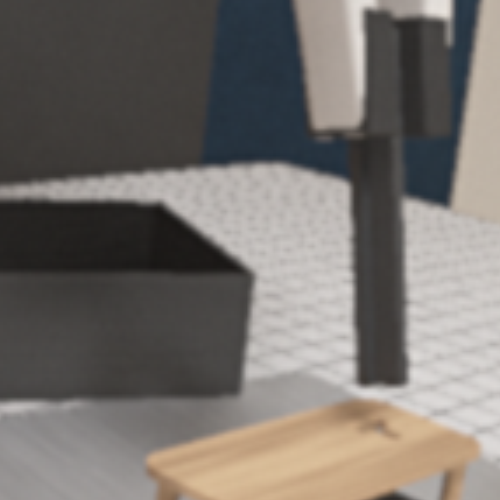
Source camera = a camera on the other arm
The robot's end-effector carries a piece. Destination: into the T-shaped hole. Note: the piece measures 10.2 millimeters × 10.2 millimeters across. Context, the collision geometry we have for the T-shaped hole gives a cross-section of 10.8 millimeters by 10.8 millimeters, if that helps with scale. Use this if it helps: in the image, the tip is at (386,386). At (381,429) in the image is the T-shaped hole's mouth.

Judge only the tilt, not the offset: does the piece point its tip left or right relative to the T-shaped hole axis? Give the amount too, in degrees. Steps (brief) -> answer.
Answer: Tip at (386,386)
50 mm back along its center line: (380,169)
If it were straight, that would be at (418,174)
The difference has a component of 38.9 px left
At about 4.47 px/mm, that's 38.9 / 4.47 = 8.7 mm
Its tail end leans asin(8.7 / 50) = 10° that way, so its tip points right
Answer: 10° right
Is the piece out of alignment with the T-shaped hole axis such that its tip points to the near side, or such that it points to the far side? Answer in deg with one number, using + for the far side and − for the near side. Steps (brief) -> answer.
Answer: If it were straight, the piece would be seen about 72° from end-on
It's seen about 81° from end-on
Its tail end leans 81 - 72 = 9° to the far side, so its tip points to the near side
Answer: -9
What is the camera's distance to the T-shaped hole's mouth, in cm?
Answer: 31.3 cm
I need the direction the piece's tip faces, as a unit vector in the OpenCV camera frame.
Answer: [0.04, 0.97, 0.22]
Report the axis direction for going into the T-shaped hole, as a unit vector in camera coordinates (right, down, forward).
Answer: [-0.11, 0.91, 0.39]
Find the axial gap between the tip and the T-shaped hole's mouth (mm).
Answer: 11.2
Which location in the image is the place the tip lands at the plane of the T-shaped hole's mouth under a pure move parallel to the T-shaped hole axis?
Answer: (379,431)
